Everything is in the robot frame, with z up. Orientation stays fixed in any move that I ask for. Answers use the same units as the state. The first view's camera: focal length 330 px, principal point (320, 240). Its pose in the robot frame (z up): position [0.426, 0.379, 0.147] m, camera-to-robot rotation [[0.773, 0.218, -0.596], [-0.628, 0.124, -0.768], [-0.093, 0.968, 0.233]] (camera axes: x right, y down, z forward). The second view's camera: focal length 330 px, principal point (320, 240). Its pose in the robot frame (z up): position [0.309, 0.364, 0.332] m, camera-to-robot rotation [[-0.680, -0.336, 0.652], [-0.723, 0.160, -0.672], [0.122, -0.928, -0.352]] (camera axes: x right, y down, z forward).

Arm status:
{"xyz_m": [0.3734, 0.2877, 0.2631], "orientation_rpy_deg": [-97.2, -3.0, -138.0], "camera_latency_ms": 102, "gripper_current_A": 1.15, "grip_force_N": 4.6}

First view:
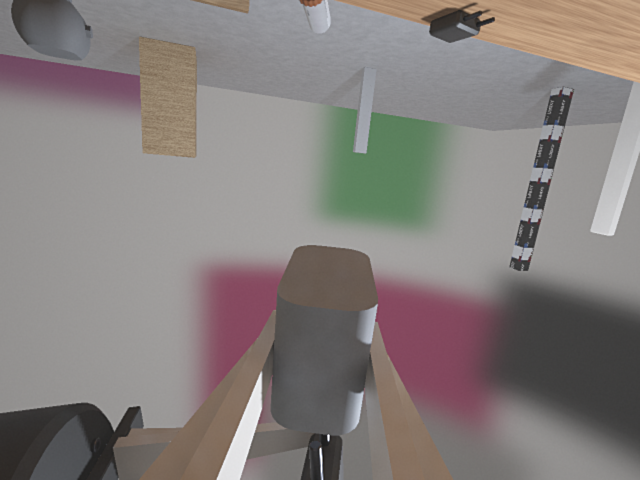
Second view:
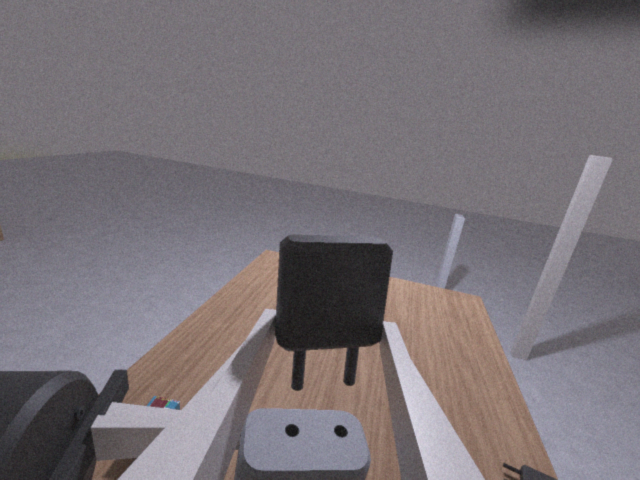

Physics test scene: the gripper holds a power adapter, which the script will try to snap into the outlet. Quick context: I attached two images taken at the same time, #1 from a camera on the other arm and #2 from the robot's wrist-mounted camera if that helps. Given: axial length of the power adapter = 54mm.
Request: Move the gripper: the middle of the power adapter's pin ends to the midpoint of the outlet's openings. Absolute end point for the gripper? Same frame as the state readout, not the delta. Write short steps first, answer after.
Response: Now at [0.3734, 0.2877, 0.2631]
Move by [0.0002, -0.0006, -0.0229]
x: 0.3734 + 0.0002 = 0.3736
y: 0.2877 - 0.0006 = 0.2871
z: 0.2631 - 0.0229 = 0.2402
Answer: [0.3736, 0.2871, 0.2402]
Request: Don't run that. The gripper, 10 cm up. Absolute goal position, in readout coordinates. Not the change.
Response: [0.3734, 0.2877, 0.3631]
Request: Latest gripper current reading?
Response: 1.15 A
